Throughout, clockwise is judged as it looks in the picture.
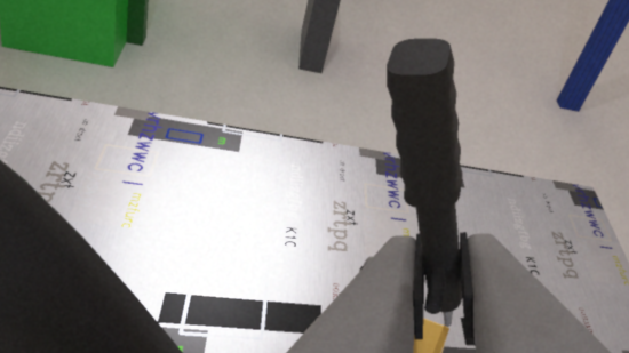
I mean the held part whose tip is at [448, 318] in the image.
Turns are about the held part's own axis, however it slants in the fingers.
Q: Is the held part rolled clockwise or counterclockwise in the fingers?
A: Clockwise

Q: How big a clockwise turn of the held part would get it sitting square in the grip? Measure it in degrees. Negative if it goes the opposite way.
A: -8.0
